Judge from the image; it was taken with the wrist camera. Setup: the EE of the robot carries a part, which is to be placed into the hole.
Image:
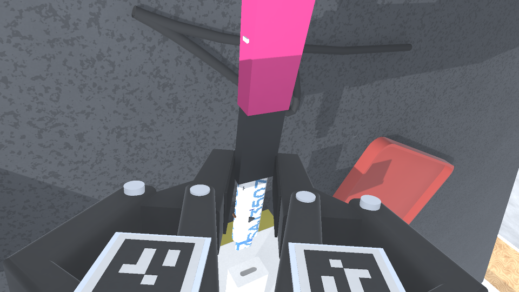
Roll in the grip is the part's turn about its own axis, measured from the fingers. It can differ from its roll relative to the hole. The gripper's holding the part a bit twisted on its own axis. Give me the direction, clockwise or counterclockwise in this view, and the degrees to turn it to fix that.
Clockwise, 29°

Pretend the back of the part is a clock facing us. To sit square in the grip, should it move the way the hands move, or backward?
It should move the way the hands move, 29°.

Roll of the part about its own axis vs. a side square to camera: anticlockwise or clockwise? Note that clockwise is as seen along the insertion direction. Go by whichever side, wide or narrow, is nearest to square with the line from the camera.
anticlockwise

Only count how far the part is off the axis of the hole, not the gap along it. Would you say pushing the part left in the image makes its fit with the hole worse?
Yes

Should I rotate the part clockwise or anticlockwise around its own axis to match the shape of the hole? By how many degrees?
3° anticlockwise

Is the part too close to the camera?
No.
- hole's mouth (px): (248, 271)
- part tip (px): (243, 246)
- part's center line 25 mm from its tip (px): (249, 202)
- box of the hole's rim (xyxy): [240, 266, 256, 276]
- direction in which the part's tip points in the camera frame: [-0.12, 0.81, 0.57]
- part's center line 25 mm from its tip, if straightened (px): (249, 202)
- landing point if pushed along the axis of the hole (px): (241, 260)
